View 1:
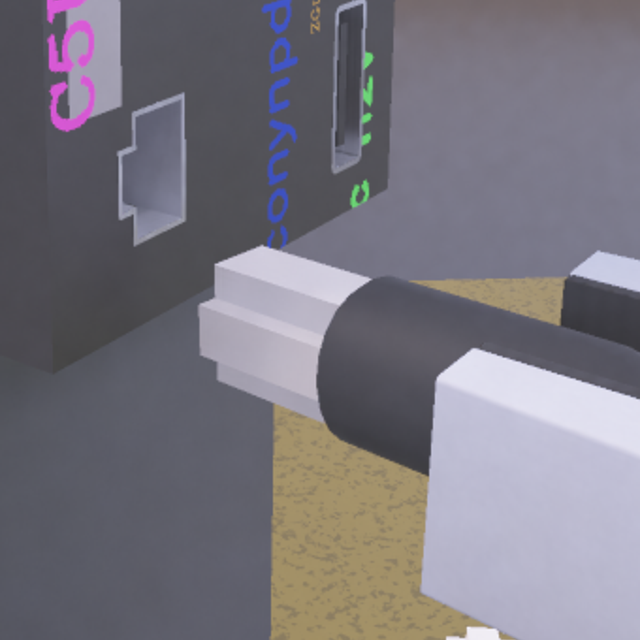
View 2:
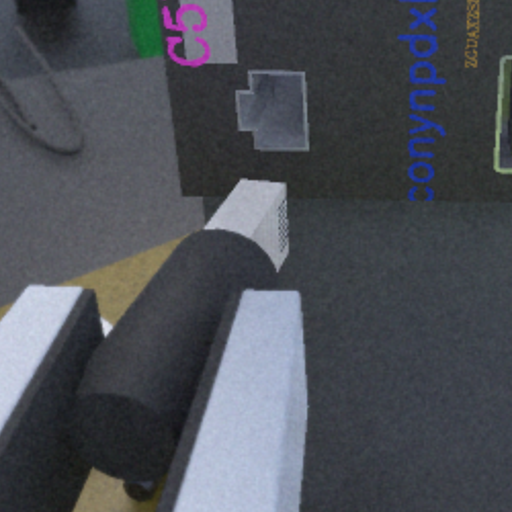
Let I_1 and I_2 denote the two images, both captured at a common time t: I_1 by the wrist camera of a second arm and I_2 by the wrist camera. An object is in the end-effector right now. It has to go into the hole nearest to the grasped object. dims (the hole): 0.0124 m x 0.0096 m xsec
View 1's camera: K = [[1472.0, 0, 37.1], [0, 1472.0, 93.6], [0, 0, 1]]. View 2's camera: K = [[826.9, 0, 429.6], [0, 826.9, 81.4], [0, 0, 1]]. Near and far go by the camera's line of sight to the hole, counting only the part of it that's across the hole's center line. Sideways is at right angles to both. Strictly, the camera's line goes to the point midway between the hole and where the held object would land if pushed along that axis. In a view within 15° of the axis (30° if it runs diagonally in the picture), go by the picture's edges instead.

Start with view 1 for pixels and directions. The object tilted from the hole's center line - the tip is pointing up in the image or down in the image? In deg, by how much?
Up, 2°

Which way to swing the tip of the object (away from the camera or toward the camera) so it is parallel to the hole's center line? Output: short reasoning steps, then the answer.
Tip at [237, 311]
20 mm back along its center line: [414, 374]
If it were straight, that would be at [432, 370]
The difference has a component of 14.5 px toward the camera
At about 4.81 px/mm, that's 14.5 / 4.81 = 3.0 mm
Its rear end leans asin(3.0 / 20) = 9° that way, so its tip points away from the camera
=> Toward

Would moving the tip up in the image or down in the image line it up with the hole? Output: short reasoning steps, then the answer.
Tip at [237, 311], hole at [159, 168]
Gap along the axis ≈ 9.9 mm
Pushed straight in, it lands at [154, 286]
Its miss has a component of 115.4 px down in the image
Scale that way ≈ 10.21 px/mm
Offset = 115.4 / 10.21 = 11.3 mm
=> Up

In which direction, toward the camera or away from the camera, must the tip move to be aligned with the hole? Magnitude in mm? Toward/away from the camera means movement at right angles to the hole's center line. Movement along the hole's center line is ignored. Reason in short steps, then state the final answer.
View 1: tip at [237, 311], hole at [159, 168]
View 2: tip at [266, 215], hole at [279, 111]
Let g be the gap along the axis, d the offset away from view 1's camera, and s the offset downward in view 1
s ≈ 11.3 mm
In view 1 it looks 10.3 mm out along the axis: 0.82 g + 0.57 d - 0.03 s = 10.3
In view 2 it looks 3.7 mm across the axis (right is positive): 1.0 d - 0.06 s = 3.7
Solving: g = 9.9 mm, d = 4.4 mm
=> Toward, 4.4 mm
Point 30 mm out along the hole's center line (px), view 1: [445, 236]
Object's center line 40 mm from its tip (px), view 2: [134, 418]
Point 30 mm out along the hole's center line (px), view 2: [235, 224]
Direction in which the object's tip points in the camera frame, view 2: [0.16, -0.37, 0.91]
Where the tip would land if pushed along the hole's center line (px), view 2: [277, 179]

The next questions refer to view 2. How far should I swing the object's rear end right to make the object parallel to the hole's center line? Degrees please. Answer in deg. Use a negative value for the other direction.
9

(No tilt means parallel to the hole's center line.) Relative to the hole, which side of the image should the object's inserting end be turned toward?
Left
